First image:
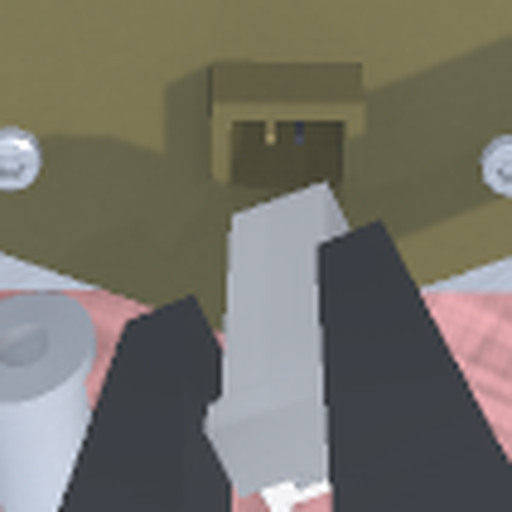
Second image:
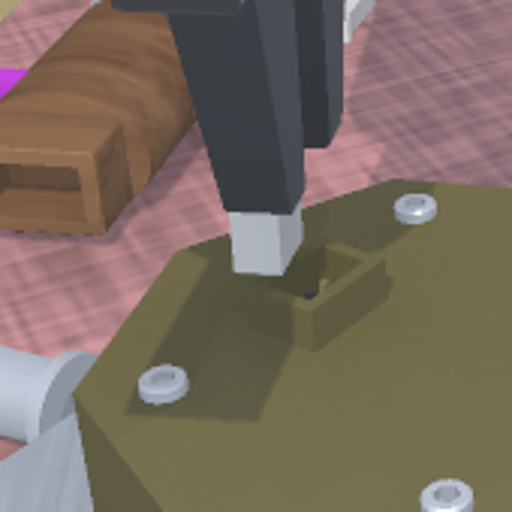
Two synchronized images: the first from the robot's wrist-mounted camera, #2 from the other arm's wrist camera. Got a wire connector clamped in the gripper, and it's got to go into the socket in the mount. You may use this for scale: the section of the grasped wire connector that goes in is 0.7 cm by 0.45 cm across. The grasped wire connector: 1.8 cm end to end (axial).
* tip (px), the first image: x=291, y=221
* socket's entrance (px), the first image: x=286, y=154
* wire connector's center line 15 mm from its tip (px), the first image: x=289, y=402
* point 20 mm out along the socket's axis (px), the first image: x=300, y=395
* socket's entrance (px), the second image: x=315, y=272
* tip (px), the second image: x=269, y=257
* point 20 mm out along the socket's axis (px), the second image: x=294, y=77
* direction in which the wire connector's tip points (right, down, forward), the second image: [-0.02, 0.91, 0.42]
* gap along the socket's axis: 0 mm
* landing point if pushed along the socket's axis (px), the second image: x=269, y=260
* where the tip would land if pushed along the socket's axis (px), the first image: x=291, y=218
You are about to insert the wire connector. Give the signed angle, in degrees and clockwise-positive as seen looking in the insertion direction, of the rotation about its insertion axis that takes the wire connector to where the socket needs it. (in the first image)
+26°
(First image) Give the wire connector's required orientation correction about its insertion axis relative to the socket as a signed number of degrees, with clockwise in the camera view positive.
26°
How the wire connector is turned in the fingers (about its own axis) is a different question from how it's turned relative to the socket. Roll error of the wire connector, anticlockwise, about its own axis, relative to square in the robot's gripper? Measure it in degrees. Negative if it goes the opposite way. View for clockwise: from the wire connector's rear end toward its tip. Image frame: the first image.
0
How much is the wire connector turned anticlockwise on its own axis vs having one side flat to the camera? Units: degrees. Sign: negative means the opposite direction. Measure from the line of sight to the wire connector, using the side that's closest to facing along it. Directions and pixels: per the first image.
24
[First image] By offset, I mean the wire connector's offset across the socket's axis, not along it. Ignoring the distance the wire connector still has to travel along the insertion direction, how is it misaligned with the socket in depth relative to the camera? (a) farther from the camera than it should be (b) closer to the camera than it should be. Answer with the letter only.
a
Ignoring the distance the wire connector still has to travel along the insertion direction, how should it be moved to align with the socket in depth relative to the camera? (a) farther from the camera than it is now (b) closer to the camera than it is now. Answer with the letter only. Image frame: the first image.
b
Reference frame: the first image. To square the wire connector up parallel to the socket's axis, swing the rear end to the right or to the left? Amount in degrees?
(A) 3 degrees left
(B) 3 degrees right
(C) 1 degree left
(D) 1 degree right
B
